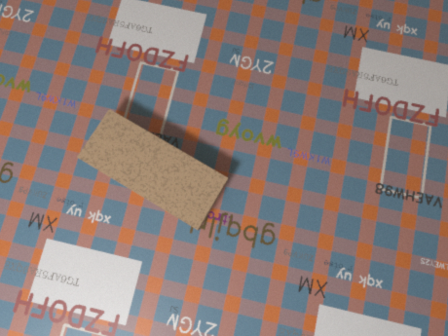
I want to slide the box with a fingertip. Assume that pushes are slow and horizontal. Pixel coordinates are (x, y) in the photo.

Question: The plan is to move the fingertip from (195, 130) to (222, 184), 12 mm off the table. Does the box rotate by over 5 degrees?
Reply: Yes
